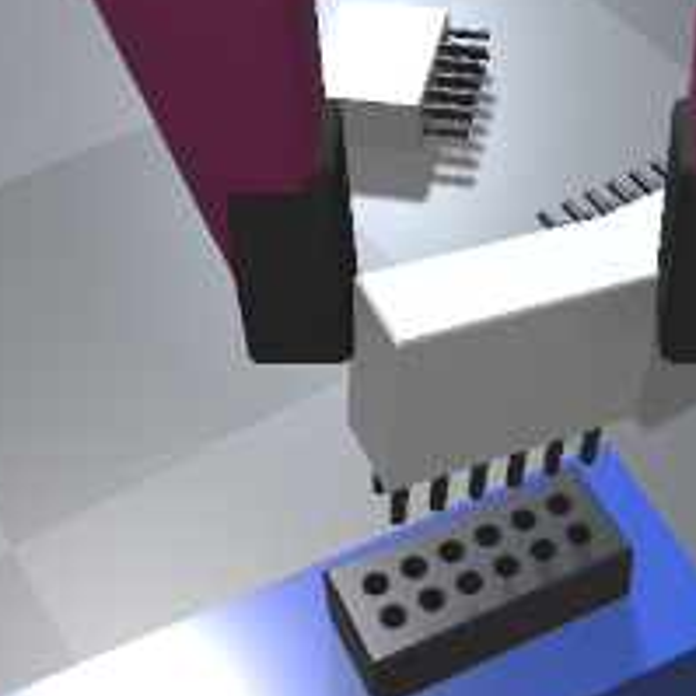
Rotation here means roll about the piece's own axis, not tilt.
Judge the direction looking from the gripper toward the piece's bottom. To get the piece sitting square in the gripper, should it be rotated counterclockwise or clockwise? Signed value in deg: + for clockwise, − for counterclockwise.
27
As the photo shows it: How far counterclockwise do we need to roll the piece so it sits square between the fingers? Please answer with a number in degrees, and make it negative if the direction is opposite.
-27
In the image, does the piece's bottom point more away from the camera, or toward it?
Away
